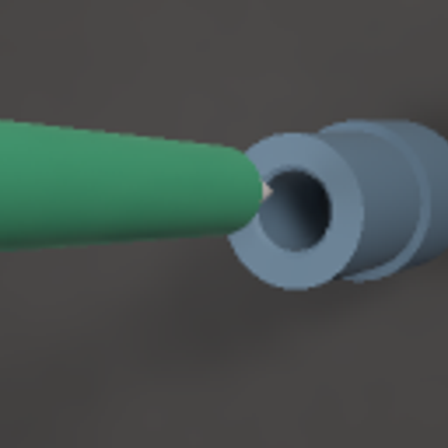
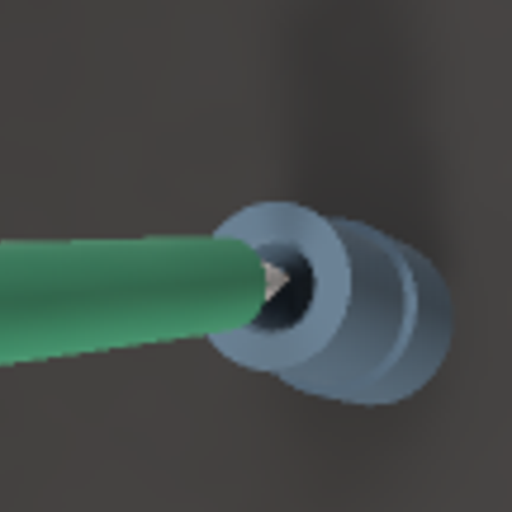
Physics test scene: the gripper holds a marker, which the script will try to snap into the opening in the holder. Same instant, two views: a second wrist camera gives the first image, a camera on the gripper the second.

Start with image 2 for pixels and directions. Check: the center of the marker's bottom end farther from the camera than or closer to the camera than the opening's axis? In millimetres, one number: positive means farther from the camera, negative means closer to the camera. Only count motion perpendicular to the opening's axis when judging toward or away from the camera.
-3.8
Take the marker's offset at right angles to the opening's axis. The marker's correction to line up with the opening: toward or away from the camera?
Away
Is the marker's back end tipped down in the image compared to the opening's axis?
yes
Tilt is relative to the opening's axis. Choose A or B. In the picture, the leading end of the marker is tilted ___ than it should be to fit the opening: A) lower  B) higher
B
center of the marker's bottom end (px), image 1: [267, 191]
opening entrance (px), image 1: [291, 211]
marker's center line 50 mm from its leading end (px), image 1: [145, 189]
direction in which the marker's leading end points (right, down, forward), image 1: [0.34, 0.01, 0.94]
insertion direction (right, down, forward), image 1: [0.48, -0.05, 0.87]
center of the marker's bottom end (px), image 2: [284, 278]
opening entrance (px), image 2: [271, 285]
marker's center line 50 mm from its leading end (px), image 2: [132, 291]
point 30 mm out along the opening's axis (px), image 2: [189, 256]
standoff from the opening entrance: 4.8 mm
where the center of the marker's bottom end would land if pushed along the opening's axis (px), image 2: [295, 282]
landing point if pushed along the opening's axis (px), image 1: [280, 190]
